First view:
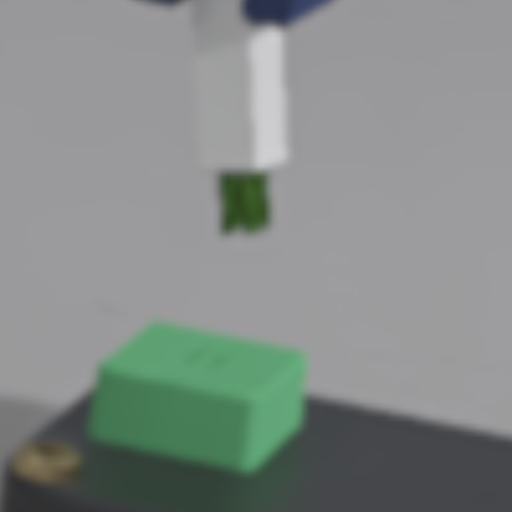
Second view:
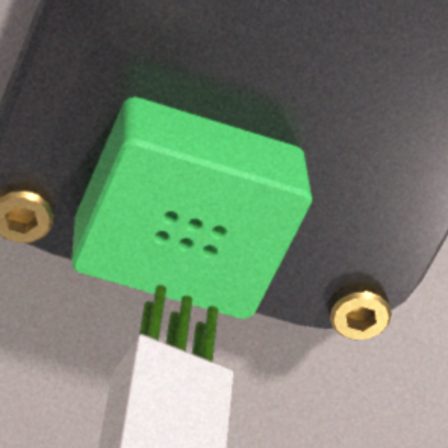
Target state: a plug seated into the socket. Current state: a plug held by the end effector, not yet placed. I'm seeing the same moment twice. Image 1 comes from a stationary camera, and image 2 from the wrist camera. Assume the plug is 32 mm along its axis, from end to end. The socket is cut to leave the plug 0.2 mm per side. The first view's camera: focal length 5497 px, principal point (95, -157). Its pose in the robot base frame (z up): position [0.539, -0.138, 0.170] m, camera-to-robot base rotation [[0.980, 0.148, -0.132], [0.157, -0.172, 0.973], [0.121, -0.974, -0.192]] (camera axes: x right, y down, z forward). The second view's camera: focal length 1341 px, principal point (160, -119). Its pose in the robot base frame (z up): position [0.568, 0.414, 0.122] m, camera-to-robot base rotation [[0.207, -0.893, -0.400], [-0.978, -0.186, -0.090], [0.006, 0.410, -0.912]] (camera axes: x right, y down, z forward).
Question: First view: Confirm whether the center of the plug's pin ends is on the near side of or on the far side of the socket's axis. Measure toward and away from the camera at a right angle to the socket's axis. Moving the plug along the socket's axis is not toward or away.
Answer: far side
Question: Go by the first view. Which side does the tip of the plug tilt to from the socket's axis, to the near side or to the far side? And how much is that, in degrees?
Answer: near side, 7 degrees
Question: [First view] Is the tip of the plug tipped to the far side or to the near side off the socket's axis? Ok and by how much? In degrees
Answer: near side, 7 degrees
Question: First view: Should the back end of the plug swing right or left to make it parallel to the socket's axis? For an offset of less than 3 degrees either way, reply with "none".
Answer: right
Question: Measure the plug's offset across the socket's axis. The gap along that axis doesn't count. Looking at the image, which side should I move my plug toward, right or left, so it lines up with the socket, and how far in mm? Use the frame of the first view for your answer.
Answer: Left, 2 mm
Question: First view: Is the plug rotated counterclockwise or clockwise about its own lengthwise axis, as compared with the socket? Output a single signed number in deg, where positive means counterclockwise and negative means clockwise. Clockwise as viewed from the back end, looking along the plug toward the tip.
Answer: -4
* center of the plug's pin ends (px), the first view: (246, 231)
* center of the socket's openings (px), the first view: (204, 357)
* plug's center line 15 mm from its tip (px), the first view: (239, 83)
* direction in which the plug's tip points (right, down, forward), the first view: [0.05, 1.00, 0.07]
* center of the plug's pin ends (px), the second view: (181, 307)
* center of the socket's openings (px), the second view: (190, 234)
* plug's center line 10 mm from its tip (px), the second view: (167, 404)
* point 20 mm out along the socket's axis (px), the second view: (196, 386)
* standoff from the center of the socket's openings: 13 mm
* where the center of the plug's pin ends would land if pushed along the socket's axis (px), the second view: (178, 213)
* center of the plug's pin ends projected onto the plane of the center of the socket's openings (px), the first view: (229, 356)
